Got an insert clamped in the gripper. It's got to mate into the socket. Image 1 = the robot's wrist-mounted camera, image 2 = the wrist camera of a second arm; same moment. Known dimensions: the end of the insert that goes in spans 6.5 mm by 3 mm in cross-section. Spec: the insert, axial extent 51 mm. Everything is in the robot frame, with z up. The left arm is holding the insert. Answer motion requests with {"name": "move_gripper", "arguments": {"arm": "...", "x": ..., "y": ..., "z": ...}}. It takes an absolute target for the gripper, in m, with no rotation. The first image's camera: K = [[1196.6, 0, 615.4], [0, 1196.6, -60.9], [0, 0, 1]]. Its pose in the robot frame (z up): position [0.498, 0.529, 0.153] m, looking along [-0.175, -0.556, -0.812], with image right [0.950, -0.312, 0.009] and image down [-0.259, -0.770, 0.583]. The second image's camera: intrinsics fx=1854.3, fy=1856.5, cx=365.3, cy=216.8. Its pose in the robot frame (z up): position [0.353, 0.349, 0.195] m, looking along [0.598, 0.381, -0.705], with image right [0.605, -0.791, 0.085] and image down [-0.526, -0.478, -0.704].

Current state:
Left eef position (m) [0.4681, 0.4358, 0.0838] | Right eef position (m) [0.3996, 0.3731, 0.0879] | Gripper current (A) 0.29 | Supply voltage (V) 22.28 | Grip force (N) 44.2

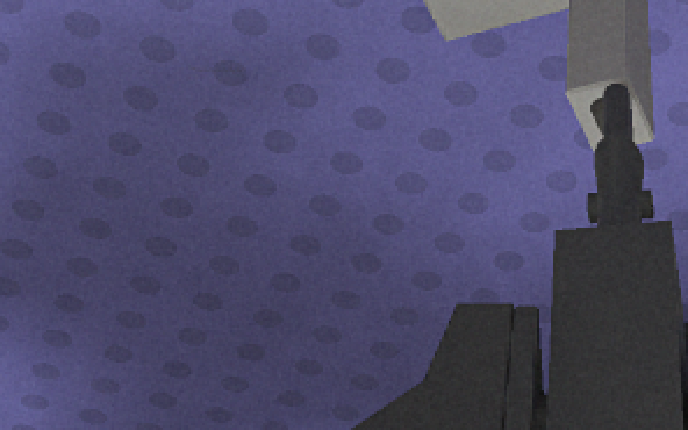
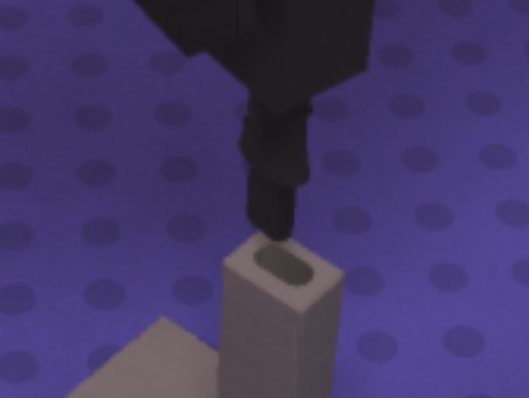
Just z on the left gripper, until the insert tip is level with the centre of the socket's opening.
{"name": "move_gripper", "arguments": {"arm": "left", "x": 0.4681, "y": 0.4358, "z": 0.0818}}
